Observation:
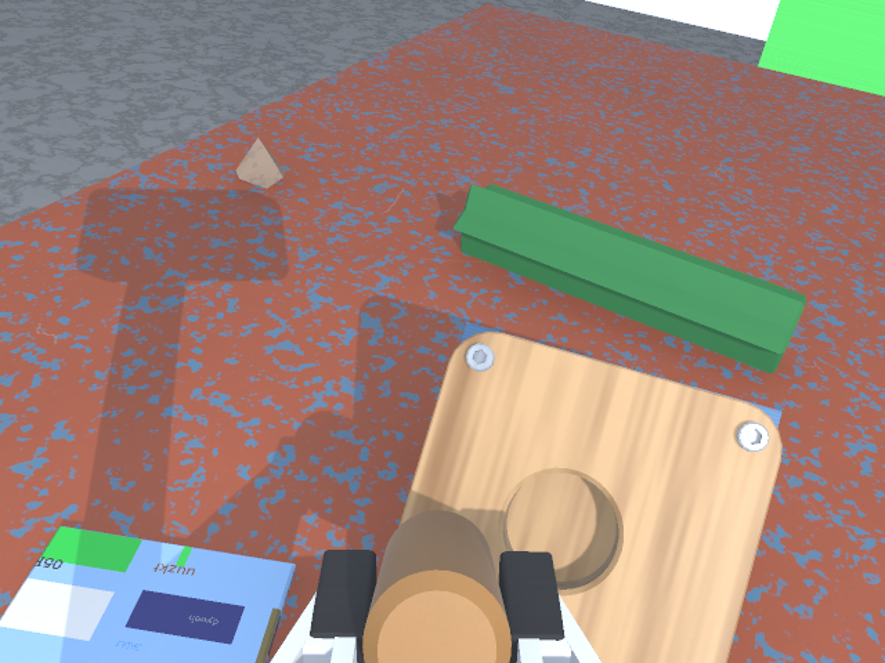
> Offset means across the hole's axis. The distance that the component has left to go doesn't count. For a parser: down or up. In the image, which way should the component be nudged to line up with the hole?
up

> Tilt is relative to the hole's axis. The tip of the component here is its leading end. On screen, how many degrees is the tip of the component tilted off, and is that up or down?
6°, up

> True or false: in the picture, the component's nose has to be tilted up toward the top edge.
False

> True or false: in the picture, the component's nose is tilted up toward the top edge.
True

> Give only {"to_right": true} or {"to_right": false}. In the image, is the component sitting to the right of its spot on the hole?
{"to_right": false}

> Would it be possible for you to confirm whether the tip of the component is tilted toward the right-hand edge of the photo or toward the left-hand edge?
It is tilted toward the left-hand edge.

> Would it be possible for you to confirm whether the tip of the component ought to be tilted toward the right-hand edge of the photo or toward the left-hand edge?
It ought to be tilted toward the right-hand edge.

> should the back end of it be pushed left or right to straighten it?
left
